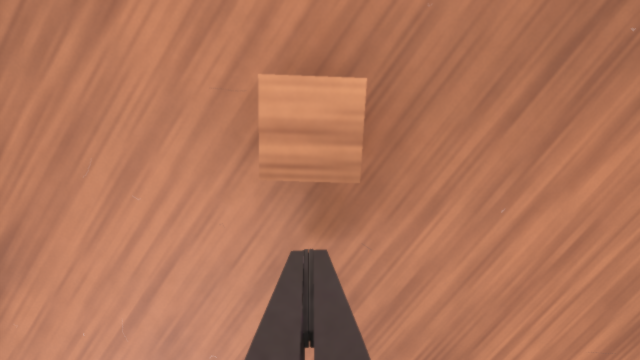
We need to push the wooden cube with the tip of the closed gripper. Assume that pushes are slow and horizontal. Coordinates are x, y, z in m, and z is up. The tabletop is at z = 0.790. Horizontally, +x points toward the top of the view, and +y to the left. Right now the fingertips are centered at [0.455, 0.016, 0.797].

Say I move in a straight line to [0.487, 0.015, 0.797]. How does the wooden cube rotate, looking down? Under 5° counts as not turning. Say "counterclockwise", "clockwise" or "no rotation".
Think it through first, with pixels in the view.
The push goes from [309, 256] to [311, 149].
In the view, it goes mostly up.
The center of mass is at [311, 126].
The push's line passes through the center of mass.
Pushing up, through the center of mass, slides it with almost no turn.
Answer: no rotation
